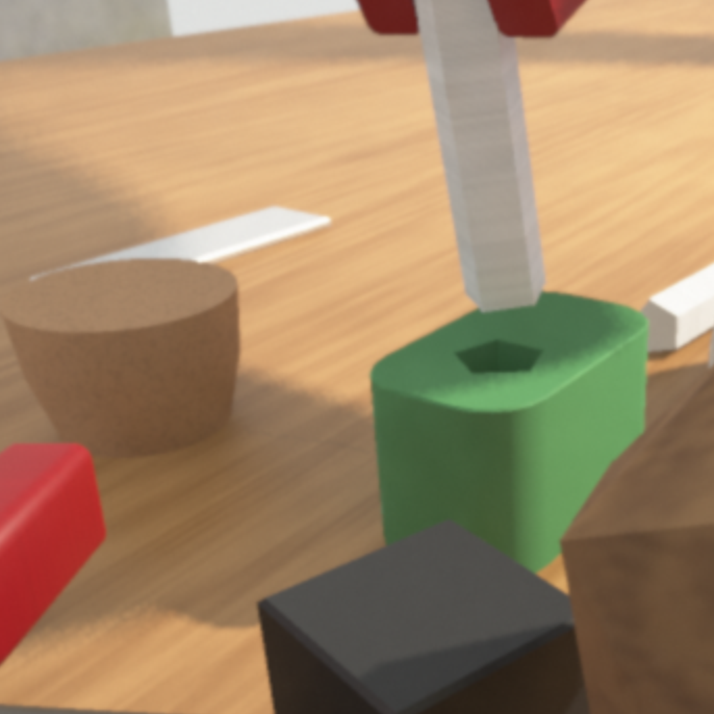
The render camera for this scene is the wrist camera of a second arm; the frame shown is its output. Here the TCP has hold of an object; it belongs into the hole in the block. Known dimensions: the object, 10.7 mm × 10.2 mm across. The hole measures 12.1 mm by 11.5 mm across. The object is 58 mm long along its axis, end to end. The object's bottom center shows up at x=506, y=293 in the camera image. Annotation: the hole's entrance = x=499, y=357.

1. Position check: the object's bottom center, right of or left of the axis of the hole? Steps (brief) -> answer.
Bottom at x=506, y=293, hole at x=499, y=357
Gap along the axis ≈ 8.2 mm
Pushed straight in, it lands at x=507, y=352
Its miss has a component of 8.4 px right
Scale that way ≈ 7.52 px/mm
Offset = 8.4 / 7.52 = 1.1 mm
Answer: right
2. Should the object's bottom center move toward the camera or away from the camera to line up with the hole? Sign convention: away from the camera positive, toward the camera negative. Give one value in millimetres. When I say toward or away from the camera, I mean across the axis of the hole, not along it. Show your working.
Bottom at x=506, y=293, hole at x=499, y=357
Gap along the axis ≈ 8.2 mm
Pushed straight in, it lands at x=507, y=352
Its miss has a component of 4.7 px away from the camera
Scale that way ≈ 2.87 px/mm
Offset = 4.7 / 2.87 = 1.6 mm
Answer: -1.6
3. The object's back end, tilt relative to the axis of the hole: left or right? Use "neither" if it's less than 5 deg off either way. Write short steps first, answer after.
Bottom at x=506, y=293
30 mm back along its center line: x=470, y=54
If it were straight, that would be at x=501, y=48
The difference has a component of 31.0 px left
At about 8.64 px/mm, that's 31.0 / 8.64 = 3.6 mm
Its back end leans asin(3.6 / 30) = 7° that way, so its bottom points right
Answer: left
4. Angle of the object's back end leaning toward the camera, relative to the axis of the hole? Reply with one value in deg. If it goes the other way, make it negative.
5
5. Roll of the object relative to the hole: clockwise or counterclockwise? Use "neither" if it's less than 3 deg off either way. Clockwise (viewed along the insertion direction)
neither
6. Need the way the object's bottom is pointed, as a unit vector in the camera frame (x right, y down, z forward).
[0.11, 0.82, 0.56]
